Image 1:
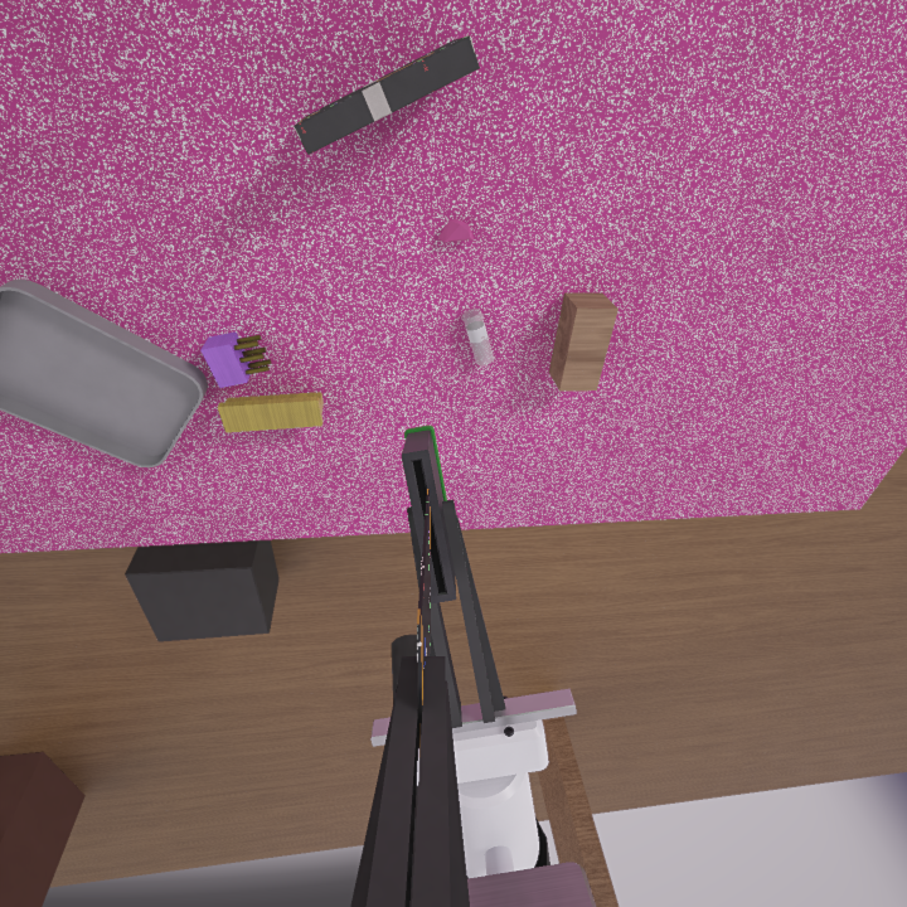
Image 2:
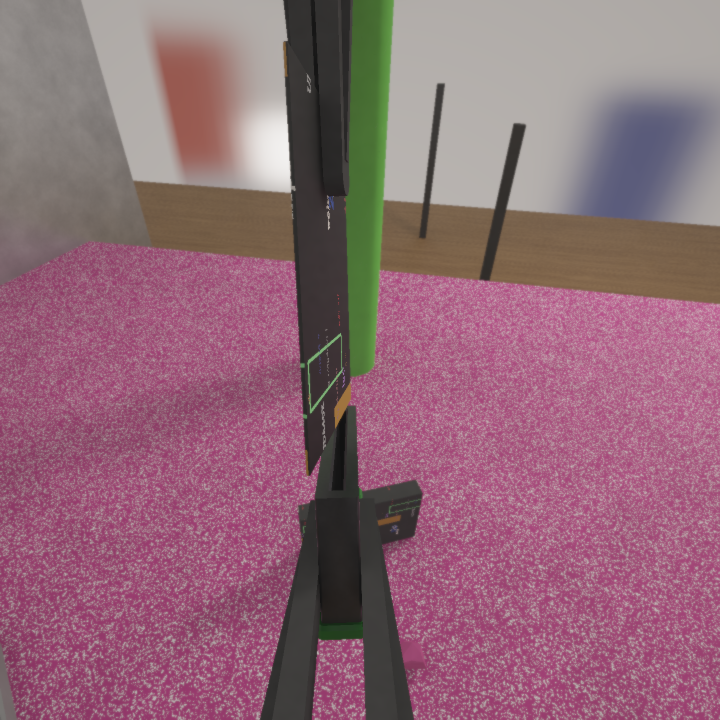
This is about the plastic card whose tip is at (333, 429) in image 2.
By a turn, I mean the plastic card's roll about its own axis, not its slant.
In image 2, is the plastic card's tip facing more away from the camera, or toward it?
away
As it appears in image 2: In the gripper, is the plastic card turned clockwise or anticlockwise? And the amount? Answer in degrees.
0.0°
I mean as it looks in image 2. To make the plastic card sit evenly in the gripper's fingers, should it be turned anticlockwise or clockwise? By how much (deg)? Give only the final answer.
0.0°
